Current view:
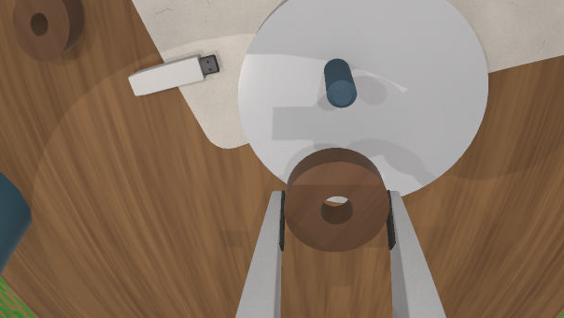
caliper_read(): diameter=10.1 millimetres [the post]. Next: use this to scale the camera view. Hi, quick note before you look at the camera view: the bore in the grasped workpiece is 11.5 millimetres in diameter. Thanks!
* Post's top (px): [342, 96]
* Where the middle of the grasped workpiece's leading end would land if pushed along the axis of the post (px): [334, 185]
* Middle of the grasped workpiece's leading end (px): [335, 193]
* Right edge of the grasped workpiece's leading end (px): [383, 186]
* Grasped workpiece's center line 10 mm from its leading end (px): [336, 207]
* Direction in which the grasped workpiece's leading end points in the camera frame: [0.00, -0.45, 0.89]
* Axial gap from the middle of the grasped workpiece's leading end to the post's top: 4.7 mm
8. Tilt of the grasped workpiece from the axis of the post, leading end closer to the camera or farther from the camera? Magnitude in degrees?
Farther, 11 degrees
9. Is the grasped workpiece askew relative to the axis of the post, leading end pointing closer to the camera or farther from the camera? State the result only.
Farther
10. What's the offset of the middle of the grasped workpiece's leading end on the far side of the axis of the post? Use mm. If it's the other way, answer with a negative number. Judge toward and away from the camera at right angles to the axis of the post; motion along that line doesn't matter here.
+36.5
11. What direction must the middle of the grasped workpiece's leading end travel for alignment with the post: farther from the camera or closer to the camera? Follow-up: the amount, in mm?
Closer, 36.5 mm
